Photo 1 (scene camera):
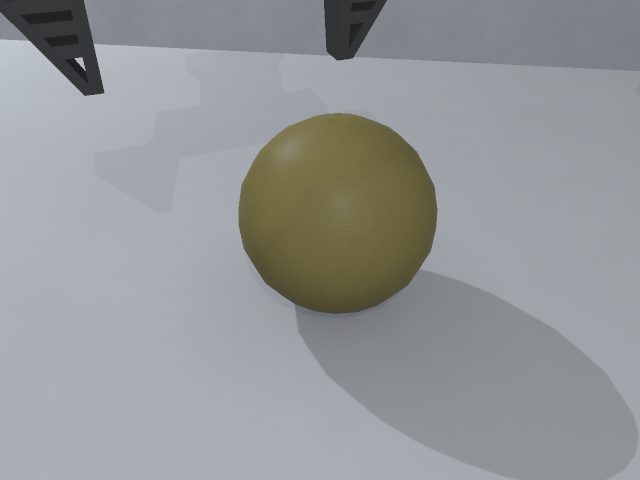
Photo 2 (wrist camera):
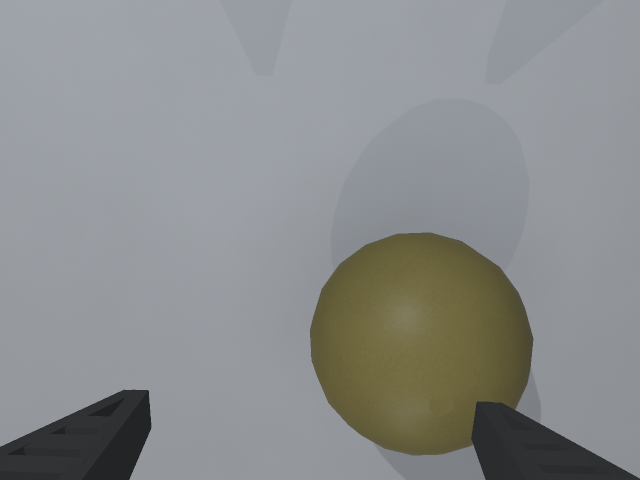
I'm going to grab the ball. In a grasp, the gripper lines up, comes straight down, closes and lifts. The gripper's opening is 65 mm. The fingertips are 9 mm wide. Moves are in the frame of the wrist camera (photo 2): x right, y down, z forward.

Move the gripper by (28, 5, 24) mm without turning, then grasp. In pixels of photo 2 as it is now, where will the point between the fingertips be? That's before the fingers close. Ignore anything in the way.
(427, 400)

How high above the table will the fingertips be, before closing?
60 mm

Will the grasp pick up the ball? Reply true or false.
false
